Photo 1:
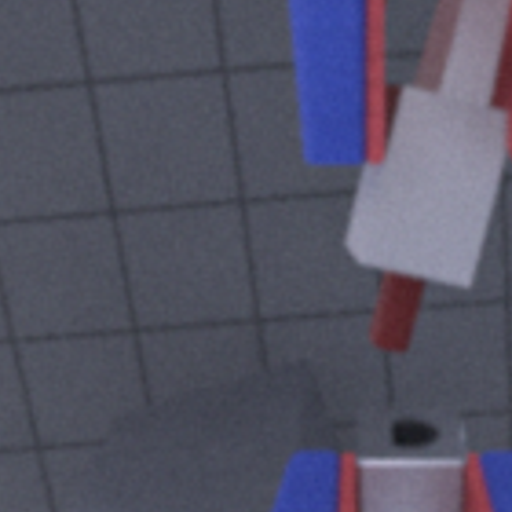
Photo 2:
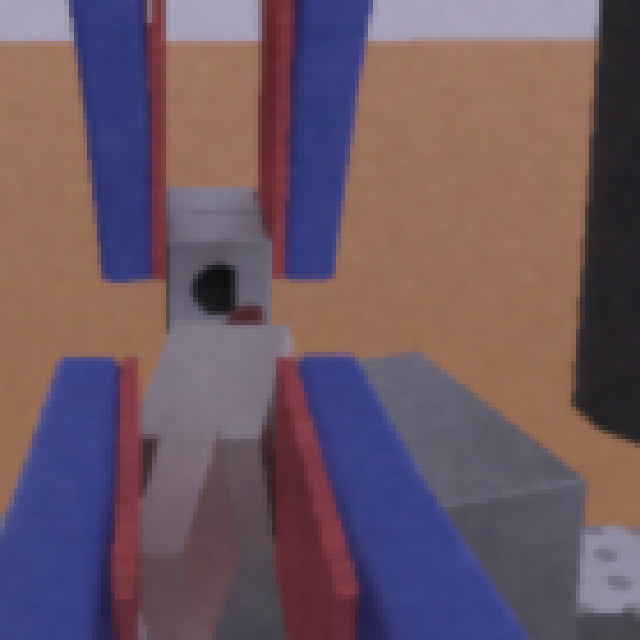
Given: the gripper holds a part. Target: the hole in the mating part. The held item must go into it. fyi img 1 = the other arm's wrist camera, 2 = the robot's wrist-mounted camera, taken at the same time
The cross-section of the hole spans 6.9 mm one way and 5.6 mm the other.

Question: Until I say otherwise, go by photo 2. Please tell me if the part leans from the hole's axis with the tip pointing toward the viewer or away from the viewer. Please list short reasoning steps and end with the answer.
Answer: Tip at [252, 324]
30 mm back along its center line: [203, 488]
If it were straight, that would be at [277, 438]
The difference has a component of 45.2 px away from the viewer
At about 9.05 px/mm, that's 45.2 / 9.05 = 5.0 mm
Its rear end leans asin(5.0 / 30) = 10° that way, so its tip points toward the viewer
So: toward
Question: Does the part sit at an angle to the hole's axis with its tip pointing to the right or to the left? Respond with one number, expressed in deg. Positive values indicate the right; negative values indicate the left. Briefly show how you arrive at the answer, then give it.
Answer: Tip at [252, 324]
30 mm back along its center line: [203, 488]
If it were straight, that would be at [277, 438]
The difference has a component of 82.1 px to the left
At about 10.01 px/mm, that's 82.1 / 10.01 = 8.2 mm
Its rear end leans asin(8.2 / 30) = 16° that way, so its tip points to the right
So: +16
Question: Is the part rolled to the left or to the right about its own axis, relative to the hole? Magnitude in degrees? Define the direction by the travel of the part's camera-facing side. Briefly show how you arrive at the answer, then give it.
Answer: Across its tip, its midline runs from [233, 324] to [272, 324]
Matched to the hole, that would run from [233, 322] to [272, 326]
So it's rolled about 7° to the left
So: 7° left
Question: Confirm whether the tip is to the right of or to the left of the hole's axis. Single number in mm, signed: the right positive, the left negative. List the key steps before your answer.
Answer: Tip at [252, 324], hole at [219, 289]
Gap along the axis ≈ 12.6 mm
Pushed straight in, it lands at [245, 288]
Its miss has a component of 25.7 px to the right
Scale that way ≈ 7.71 px/mm
Offset = 25.7 / 7.71 = 3.3 mm
So: +3.3
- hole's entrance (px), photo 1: [409, 433]
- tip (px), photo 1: [384, 344]
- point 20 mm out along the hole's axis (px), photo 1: [412, 288]
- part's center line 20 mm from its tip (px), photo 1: [425, 185]
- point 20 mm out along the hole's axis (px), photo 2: [229, 350]
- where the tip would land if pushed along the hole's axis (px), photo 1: [383, 434]
